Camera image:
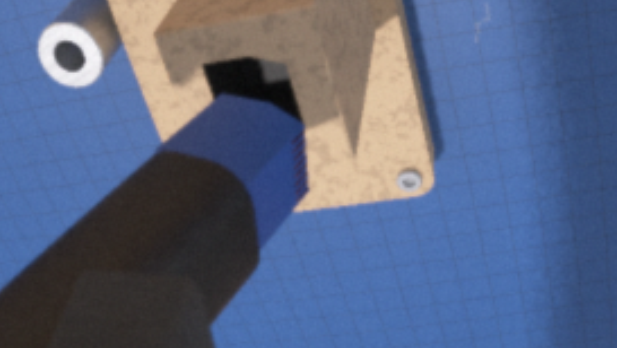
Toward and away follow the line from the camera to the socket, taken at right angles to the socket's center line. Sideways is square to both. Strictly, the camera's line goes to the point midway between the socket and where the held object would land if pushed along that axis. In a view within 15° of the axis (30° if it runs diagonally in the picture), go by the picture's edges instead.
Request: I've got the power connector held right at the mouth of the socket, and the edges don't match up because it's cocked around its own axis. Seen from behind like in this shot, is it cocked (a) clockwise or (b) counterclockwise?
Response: a
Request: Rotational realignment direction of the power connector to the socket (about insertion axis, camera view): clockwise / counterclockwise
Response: counterclockwise
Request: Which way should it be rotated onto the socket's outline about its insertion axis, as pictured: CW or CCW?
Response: CCW
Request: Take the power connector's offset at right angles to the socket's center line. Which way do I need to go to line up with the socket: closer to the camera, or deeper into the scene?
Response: Deeper into the scene.
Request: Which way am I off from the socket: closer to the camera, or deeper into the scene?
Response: Closer to the camera.
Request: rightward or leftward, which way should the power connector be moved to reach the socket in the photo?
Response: leftward
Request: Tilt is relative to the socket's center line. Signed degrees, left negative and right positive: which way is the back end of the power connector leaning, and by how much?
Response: -18°
